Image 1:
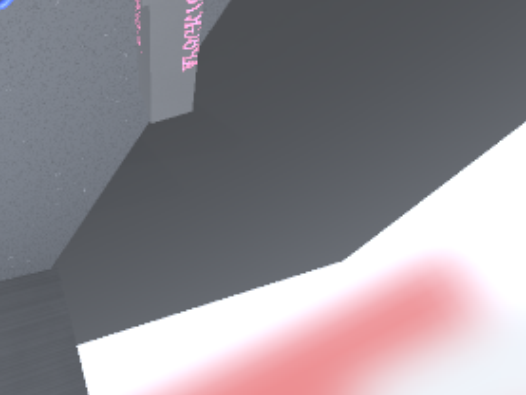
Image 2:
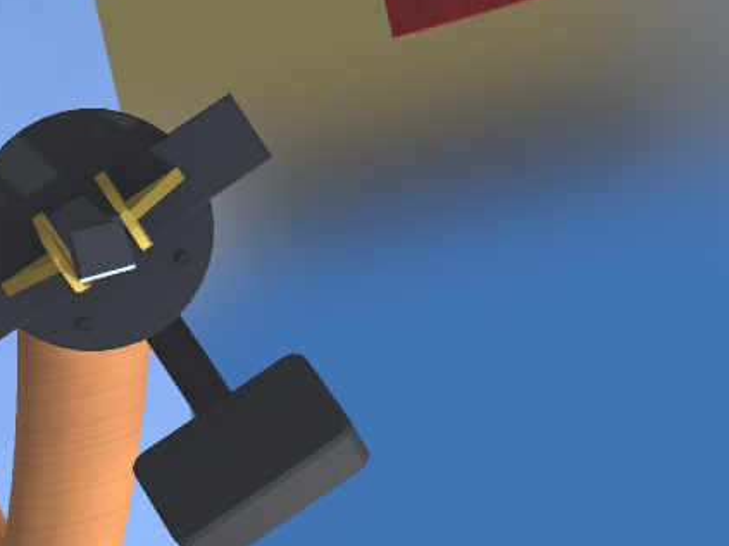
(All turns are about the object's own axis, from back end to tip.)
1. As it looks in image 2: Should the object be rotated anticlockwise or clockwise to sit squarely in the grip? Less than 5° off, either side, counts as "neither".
anticlockwise
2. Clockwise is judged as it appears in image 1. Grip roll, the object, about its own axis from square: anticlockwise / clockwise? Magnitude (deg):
anticlockwise, 18°
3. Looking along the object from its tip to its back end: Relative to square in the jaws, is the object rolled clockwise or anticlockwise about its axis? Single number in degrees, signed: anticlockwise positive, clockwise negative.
-18
